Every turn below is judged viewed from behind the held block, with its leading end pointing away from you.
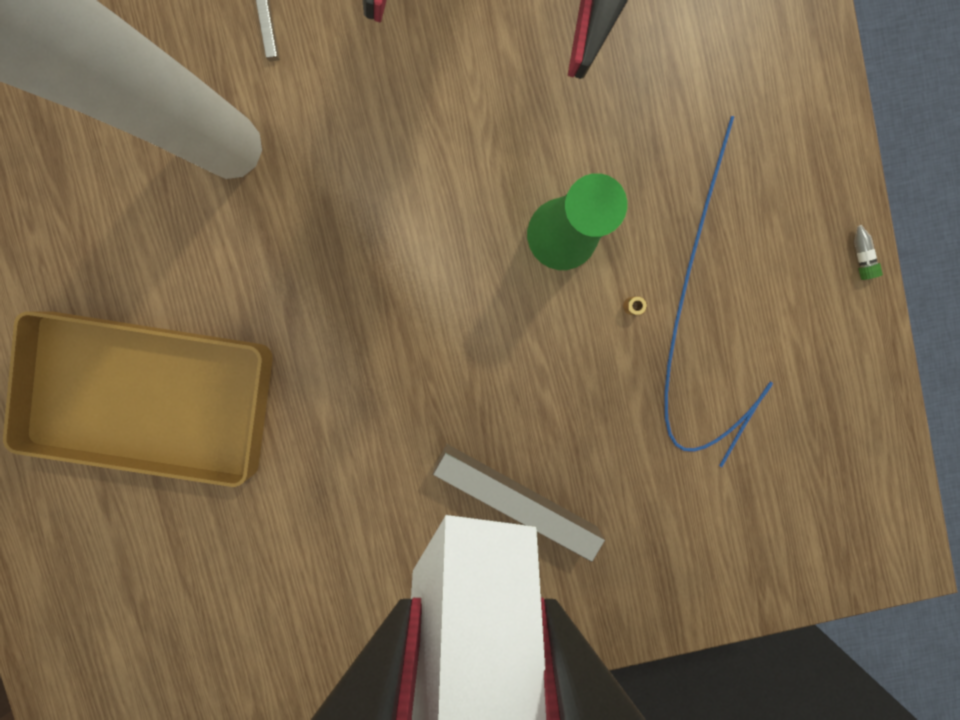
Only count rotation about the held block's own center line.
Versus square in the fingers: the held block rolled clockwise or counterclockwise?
Clockwise
